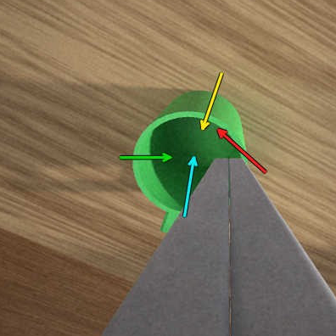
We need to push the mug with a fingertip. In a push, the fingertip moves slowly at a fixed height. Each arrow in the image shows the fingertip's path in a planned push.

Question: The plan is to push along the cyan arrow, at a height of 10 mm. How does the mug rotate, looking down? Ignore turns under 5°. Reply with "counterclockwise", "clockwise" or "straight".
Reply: straight

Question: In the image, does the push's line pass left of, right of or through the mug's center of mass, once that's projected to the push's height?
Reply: Through it

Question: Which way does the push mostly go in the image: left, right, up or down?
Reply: up

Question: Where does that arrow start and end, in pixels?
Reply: From [184, 216] to [193, 157]
